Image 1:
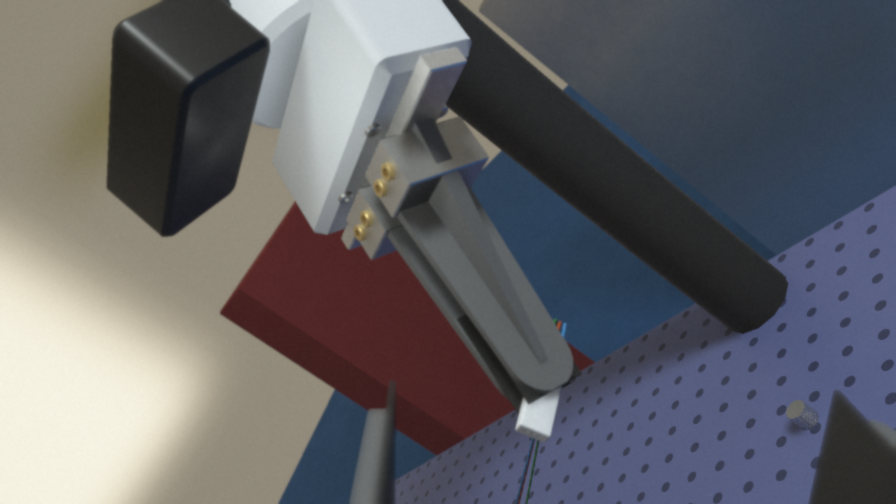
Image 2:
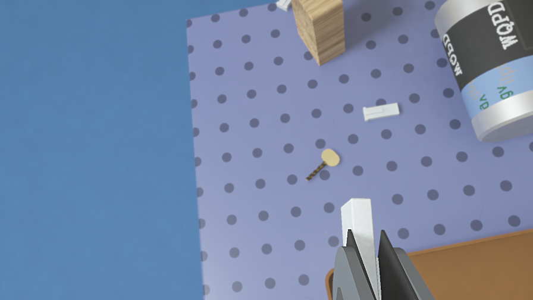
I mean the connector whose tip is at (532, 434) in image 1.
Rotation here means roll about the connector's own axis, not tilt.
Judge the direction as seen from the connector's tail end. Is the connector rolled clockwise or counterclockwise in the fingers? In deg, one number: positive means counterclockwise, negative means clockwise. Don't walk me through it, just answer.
-4
